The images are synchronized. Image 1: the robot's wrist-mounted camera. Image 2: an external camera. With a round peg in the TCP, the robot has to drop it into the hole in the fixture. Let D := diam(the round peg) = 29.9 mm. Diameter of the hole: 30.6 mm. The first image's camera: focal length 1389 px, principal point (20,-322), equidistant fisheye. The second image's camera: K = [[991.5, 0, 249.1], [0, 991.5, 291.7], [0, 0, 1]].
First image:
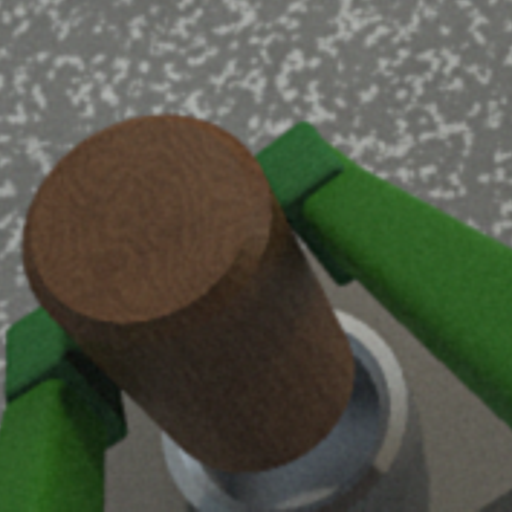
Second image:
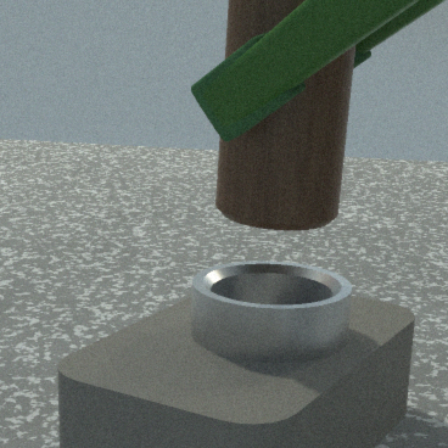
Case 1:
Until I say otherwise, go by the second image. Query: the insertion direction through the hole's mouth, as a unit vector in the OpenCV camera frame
[-0.04, 0.95, 0.30]
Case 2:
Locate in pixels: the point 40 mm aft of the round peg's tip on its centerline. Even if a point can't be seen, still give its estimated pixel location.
(290,48)
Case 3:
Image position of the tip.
(276,216)
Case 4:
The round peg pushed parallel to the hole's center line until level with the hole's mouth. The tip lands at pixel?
(273,283)
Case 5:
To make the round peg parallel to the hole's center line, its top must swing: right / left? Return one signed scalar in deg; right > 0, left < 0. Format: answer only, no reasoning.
-2
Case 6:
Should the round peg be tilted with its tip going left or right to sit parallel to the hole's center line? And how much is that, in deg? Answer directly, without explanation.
right, 2°
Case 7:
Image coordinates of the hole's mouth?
(272,283)
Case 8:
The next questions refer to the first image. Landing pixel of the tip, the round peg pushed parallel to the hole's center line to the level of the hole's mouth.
(283,417)
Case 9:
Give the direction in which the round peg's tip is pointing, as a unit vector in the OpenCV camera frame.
[0.36, 0.71, 0.60]
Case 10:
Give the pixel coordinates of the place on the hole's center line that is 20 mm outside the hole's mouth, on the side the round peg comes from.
(250,374)
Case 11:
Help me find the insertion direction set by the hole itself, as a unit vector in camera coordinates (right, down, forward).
[0.38, 0.73, 0.57]
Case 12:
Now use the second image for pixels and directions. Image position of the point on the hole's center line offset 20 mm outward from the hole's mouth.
(275,204)
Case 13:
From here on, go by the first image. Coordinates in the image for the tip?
(256,382)
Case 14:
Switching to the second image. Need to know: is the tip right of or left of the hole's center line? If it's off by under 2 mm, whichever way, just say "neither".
neither
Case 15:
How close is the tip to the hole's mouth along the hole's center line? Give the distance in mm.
17.0 mm
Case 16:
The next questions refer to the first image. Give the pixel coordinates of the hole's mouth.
(282,416)
